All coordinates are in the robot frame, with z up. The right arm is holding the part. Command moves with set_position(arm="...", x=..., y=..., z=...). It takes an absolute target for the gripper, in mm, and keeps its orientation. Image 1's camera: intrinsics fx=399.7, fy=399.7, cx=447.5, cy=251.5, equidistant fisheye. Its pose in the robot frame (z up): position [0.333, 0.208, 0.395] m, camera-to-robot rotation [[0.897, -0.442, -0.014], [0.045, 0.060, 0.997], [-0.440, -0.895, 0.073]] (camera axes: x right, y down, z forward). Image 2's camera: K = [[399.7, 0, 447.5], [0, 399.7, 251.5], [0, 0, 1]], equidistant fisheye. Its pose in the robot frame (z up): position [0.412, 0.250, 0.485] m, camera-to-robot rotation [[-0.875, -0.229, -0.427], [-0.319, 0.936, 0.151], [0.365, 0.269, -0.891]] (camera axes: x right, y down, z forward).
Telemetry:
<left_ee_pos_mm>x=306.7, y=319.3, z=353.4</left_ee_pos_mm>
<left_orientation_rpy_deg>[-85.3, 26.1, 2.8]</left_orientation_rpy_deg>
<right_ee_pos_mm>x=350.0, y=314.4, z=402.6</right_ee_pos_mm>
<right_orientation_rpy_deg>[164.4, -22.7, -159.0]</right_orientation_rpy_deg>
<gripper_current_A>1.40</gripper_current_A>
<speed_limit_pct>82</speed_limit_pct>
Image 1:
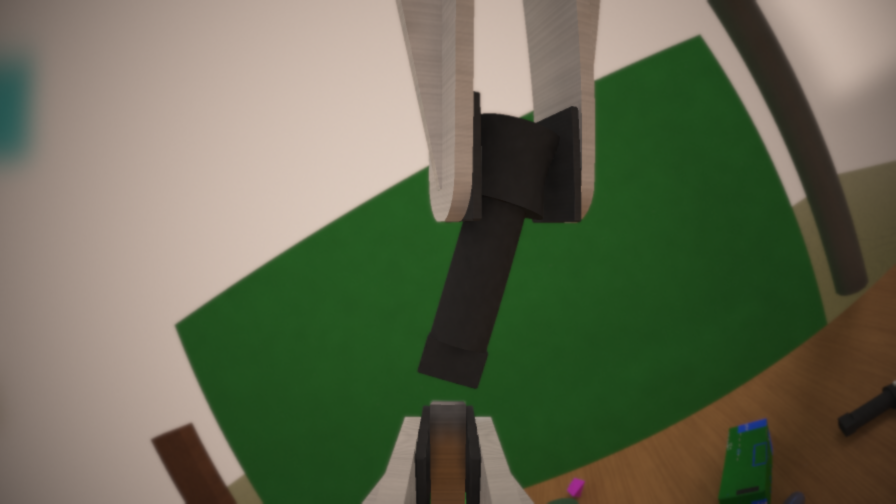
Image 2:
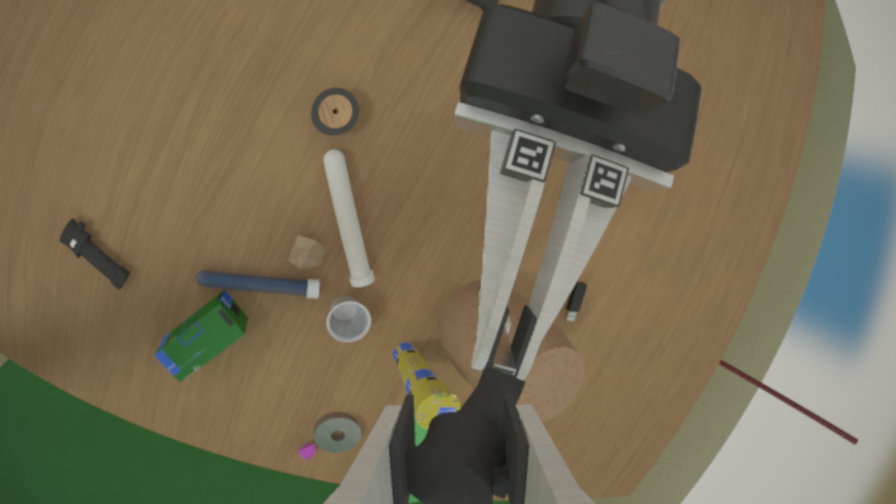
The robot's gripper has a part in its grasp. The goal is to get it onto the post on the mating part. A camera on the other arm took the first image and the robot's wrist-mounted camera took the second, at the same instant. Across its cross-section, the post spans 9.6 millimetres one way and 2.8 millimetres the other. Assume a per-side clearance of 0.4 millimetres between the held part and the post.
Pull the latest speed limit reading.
82%

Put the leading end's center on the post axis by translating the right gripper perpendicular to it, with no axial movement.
set_position(arm="right", x=350.2, y=311.0, z=402.5)
